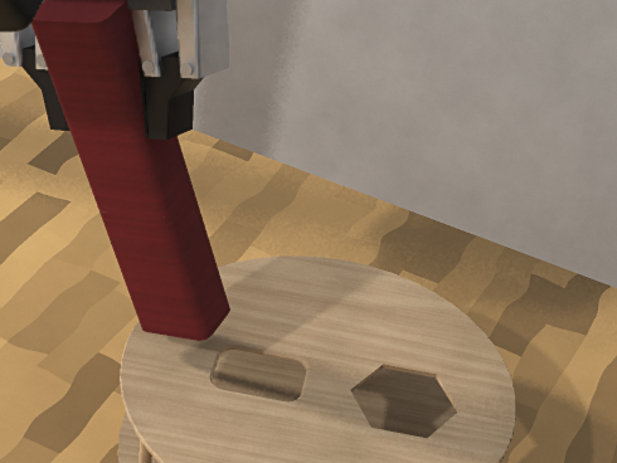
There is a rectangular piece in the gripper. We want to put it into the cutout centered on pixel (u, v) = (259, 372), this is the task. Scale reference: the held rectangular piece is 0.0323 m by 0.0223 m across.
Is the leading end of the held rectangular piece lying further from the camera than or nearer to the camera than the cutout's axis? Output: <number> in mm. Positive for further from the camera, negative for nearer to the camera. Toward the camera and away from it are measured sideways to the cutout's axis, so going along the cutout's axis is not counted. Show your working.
Bottom at (185, 318), cutout at (259, 372)
Gap along the axis ≈ 15.6 mm
Pushed straight in, it lands at (183, 348)
Its miss has a component of 17.0 px further from the camera
Scale that way ≈ 1.68 px/mm
Offset = 17.0 / 1.68 = 10.1 mm
Answer: 10.1

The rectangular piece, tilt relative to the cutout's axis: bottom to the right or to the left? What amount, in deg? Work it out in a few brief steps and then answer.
Bottom at (185, 318)
50 mm back along its center line: (150, 213)
If it were straight, that would be at (192, 214)
The difference has a component of 42.2 px to the left
At about 2.72 px/mm, that's 42.2 / 2.72 = 15.5 mm
Its top leans asin(15.5 / 50) = 18° that way, so its bottom points to the right
Answer: Right, 18°

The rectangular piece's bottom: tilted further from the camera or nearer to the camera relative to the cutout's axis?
Nearer

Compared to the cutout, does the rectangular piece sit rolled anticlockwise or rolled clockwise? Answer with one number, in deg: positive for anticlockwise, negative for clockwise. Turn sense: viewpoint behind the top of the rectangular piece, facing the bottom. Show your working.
Across its bottom, its midline runs from (151, 313) to (220, 323)
Matched to the cutout, that would run from (147, 320) to (225, 315)
So it's rolled about 17° clockwise
Answer: -17

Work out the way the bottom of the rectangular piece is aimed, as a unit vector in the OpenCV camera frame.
[0.22, 0.72, 0.66]

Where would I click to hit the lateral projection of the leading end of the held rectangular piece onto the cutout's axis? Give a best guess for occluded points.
(263, 342)

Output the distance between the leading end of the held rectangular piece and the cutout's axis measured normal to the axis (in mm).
32.6 mm
